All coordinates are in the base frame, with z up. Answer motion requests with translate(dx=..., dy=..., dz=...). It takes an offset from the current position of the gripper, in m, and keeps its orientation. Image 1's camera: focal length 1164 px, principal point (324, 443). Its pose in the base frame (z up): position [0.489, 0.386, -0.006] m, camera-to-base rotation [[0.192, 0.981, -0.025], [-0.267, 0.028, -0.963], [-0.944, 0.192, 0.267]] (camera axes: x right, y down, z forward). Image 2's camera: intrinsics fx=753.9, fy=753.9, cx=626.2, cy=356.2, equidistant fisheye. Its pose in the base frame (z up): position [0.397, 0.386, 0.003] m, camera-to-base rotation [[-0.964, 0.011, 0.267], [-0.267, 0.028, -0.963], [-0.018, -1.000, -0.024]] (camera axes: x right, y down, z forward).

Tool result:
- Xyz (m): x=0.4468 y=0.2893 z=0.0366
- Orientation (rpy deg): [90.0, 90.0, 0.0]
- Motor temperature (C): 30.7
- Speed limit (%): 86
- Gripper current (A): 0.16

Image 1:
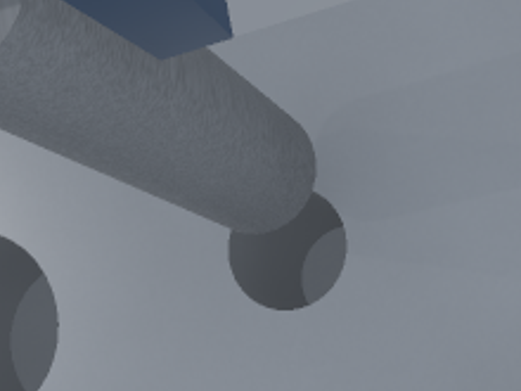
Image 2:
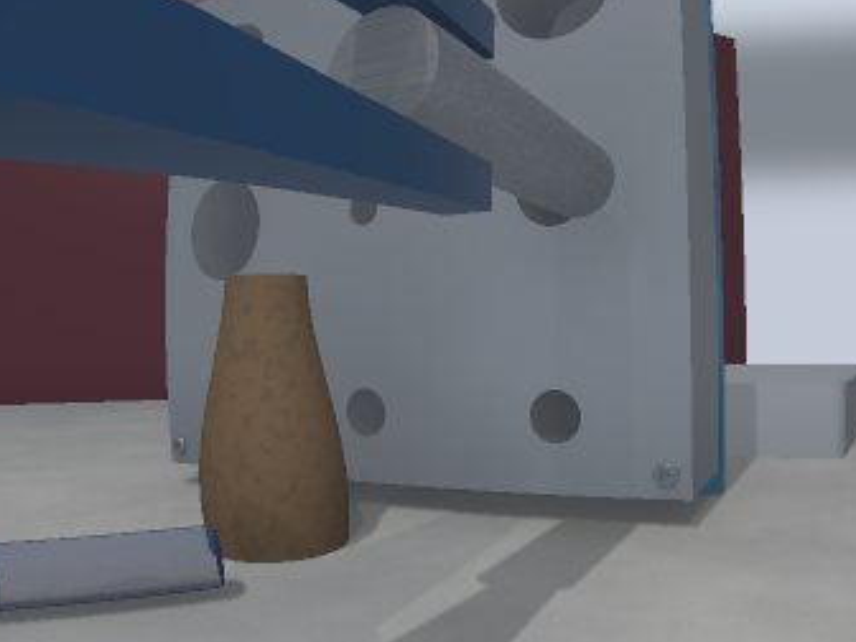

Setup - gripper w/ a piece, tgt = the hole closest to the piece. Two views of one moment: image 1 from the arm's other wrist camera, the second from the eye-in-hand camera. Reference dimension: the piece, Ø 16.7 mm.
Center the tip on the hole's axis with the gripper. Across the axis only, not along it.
translate(dx=0.0092, dy=0.0000, dz=0.0004)
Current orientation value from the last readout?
[90.0, 90.0, 0.0]
